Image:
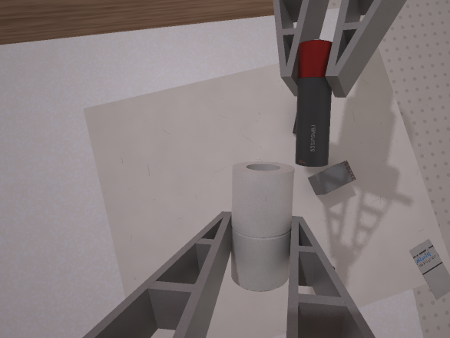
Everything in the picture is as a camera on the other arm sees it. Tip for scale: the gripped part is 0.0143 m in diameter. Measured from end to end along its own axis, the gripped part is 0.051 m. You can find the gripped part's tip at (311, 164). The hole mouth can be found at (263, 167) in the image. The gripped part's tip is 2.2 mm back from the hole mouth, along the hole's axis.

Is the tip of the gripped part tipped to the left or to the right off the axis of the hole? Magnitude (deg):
1° right
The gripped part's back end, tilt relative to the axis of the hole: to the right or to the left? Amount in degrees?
1° left
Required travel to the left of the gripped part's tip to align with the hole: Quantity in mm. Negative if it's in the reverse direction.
21
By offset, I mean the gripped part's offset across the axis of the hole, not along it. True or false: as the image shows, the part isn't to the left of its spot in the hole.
True
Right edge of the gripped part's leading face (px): (327, 164)
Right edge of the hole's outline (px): (280, 167)
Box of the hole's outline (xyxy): [246, 163, 280, 170]
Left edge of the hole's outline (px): (246, 166)
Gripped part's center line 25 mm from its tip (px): (313, 106)
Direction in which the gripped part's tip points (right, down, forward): [-0.01, 0.99, 0.17]
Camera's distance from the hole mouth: 12.7 cm
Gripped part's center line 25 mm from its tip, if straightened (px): (315, 106)
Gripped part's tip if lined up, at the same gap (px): (263, 162)
